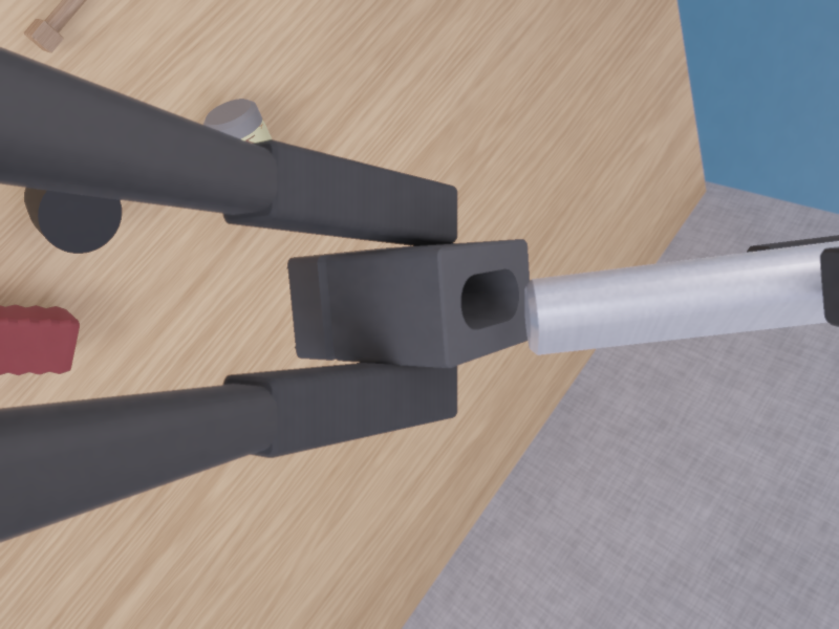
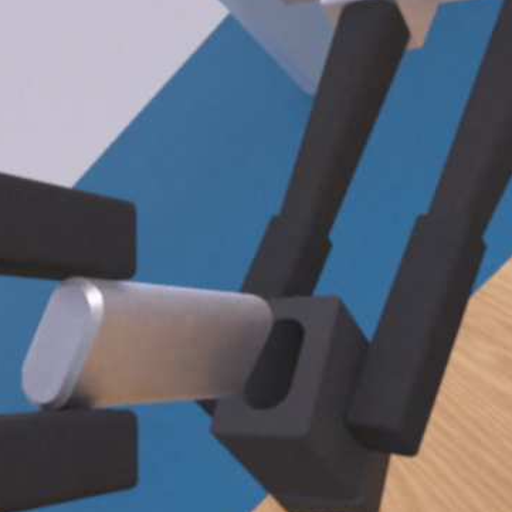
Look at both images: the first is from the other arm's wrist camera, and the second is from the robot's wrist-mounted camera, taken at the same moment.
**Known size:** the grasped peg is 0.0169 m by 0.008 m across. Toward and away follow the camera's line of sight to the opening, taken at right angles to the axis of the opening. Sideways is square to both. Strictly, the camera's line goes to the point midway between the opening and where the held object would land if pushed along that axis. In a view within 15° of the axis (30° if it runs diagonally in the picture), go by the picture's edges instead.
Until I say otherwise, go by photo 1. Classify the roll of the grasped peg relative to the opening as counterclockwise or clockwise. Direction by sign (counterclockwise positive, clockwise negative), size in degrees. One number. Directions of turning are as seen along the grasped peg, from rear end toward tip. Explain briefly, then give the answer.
Across its tip, its midline runs from (524, 300) to (530, 337)
Matched to the opening, that would run from (525, 299) to (529, 339)
So it's rolled about 28° clockwise
Answer: -28

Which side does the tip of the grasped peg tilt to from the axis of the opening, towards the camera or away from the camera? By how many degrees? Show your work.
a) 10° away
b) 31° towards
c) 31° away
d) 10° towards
If it were straight, the grasped peg would be seen about 62° from end-on
It's seen about 93° from end-on
Its rear end leans 93 - 62 = 31° away from the camera, so its tip points towards the camera
Answer: b

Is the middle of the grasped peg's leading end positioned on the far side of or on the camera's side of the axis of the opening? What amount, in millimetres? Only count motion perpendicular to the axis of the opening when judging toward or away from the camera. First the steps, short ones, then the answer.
Photo 1: tip at (527, 319), opening at (491, 298)
Photo 2: tip at (239, 346), opening at (273, 363)
Let g be the gap along the axis, d the offset away from photo 1's camera, and s the offset downward in photo 1
s ≈ 3.1 mm
In photo 1 it looks 5.3 mm out along the axis: 0.86 g + 0.52 d - 0.01 s = 5.3
In photo 2 it looks 5.3 mm out along the axis: 0.66 g - 0.46 d + 0.6 s = 5.3
Solving: g = 5.7 mm, d = 0.8 mm
Answer: 0.8 mm to the far side

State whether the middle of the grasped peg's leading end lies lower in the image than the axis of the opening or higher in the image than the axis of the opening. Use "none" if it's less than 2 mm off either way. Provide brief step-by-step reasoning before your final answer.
Tip at (527, 319), opening at (491, 298)
Gap along the axis ≈ 5.7 mm
Pushed straight in, it lands at (494, 318)
Its miss has a component of 20.3 px down in the image
Scale that way ≈ 6.52 px/mm
Offset = 20.3 / 6.52 = 3.1 mm
Answer: lower

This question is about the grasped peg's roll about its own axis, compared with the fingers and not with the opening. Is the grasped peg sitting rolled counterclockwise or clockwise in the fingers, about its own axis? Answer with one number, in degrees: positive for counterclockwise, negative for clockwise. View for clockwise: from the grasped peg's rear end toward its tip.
-28

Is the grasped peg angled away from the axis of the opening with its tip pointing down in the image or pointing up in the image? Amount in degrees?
7° down

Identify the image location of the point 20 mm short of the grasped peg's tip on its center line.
(665, 303)

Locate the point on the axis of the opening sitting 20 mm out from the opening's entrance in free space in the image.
(618, 297)

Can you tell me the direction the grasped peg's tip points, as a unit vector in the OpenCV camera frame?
[-0.99, 0.12, 0.10]

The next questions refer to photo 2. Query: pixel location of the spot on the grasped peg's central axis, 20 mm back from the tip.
(174, 345)

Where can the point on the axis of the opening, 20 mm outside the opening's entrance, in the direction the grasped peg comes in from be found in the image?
(216, 291)

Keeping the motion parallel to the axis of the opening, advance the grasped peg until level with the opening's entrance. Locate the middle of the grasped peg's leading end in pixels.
(255, 365)
